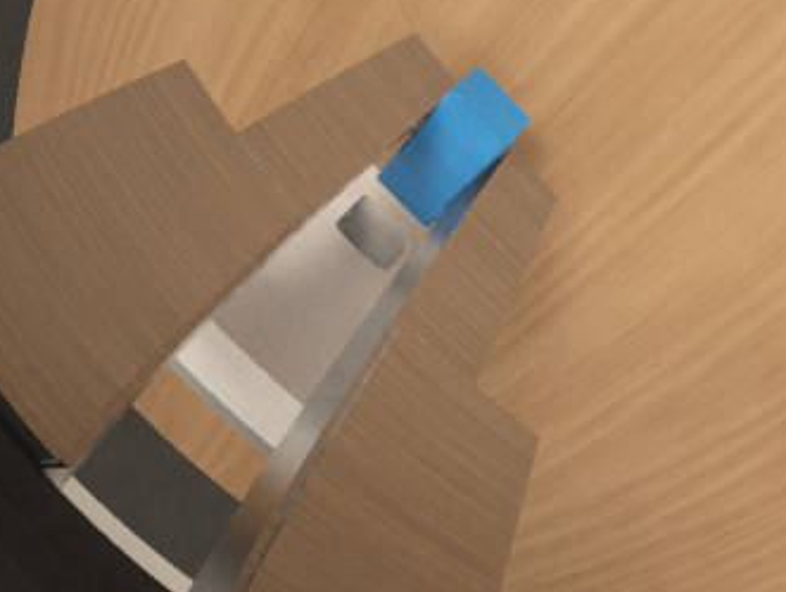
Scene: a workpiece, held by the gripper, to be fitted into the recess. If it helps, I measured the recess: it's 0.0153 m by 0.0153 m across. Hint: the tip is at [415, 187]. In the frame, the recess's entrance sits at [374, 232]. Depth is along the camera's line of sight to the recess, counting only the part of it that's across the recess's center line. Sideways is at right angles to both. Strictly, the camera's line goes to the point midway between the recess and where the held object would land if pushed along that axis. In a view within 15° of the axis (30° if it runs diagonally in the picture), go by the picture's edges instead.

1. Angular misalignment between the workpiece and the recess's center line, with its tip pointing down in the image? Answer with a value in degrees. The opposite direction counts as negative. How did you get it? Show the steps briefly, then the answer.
Tip at [415, 187]
20 mm back along its center line: [470, 127]
If it were straight, that would be at [470, 127]
The difference has a component of 0.3 px up in the image
At about 5.24 px/mm, that's 0.3 / 5.24 = 0.1 mm
Its tail end leans asin(0.1 / 20) = 0° that way
Answer: 0
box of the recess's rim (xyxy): [333, 192, 413, 275]
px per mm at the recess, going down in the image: 4.6
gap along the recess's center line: 18.0 mm
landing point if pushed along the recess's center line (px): [374, 232]
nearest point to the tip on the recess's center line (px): [415, 187]
